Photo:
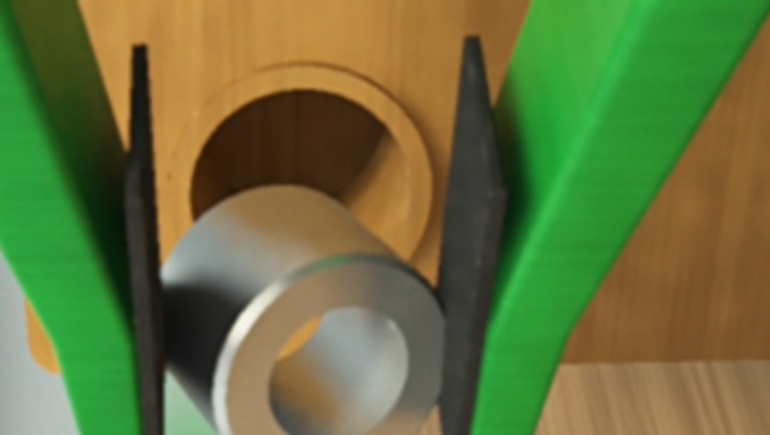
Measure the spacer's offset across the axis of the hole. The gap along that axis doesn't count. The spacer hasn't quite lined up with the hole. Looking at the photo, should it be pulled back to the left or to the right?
It should be pulled back to the right.
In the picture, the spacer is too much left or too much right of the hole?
Too much left
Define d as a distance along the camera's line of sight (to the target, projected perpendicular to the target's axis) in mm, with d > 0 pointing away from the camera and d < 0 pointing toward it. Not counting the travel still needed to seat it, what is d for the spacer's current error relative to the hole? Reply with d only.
-2.4
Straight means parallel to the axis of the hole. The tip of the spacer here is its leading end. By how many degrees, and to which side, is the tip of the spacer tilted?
21° to the left
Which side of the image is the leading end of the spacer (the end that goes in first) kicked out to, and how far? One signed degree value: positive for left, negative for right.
21°
